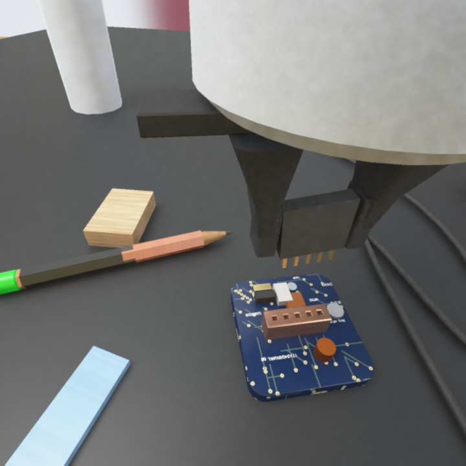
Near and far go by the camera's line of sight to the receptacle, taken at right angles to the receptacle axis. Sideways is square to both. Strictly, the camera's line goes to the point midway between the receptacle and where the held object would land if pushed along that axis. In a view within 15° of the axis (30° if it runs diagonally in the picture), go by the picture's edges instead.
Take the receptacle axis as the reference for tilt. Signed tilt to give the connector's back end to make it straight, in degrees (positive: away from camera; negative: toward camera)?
+8°
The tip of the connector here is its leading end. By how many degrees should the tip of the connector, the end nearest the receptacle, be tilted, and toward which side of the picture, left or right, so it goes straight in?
3° to the left
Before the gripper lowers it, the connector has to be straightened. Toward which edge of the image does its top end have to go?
Right
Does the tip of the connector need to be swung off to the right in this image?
No.
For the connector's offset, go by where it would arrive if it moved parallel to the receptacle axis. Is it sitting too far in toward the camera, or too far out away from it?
Too far out away from it
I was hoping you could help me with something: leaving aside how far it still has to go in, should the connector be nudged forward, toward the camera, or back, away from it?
forward
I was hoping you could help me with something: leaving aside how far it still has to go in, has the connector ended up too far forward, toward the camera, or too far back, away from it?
back
